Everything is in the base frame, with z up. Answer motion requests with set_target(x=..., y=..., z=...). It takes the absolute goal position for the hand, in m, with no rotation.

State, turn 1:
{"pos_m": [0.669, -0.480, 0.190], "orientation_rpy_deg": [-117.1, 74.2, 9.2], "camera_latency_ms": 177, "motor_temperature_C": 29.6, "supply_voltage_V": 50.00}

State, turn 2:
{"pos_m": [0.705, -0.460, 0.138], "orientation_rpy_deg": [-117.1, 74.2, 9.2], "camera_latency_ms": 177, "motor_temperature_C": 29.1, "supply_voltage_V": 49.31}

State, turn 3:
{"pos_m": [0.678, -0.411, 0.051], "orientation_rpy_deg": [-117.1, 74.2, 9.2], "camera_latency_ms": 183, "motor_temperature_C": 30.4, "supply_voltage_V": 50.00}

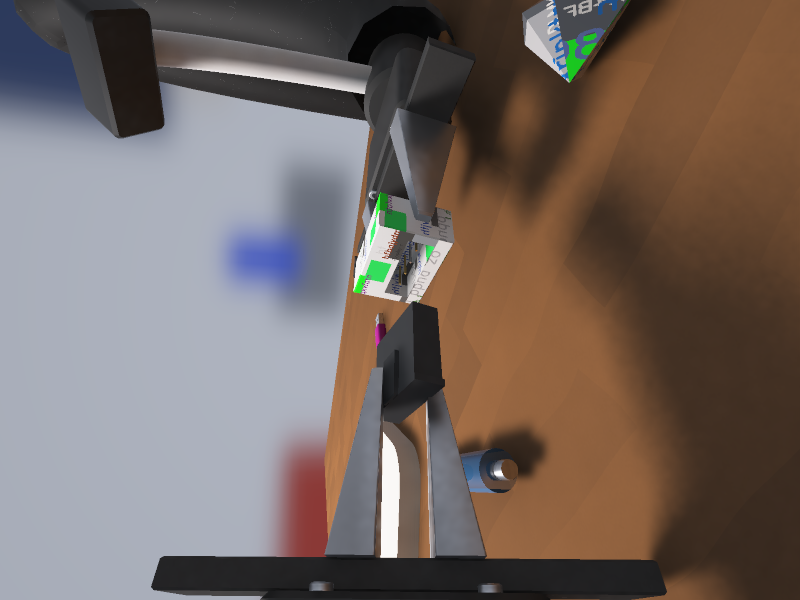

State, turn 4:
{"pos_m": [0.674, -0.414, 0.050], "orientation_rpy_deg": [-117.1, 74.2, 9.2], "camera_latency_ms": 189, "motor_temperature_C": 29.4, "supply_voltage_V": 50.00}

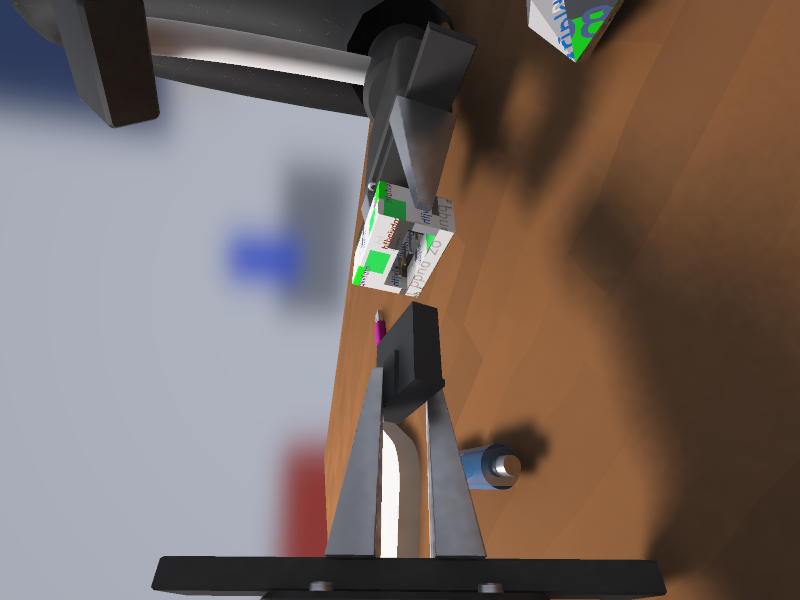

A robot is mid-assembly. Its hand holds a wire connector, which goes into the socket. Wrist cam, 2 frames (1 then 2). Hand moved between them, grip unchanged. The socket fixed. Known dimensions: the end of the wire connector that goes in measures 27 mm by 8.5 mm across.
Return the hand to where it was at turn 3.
set_target(x=0.678, y=-0.411, z=0.051)
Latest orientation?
[-117.1, 74.2, 9.2]
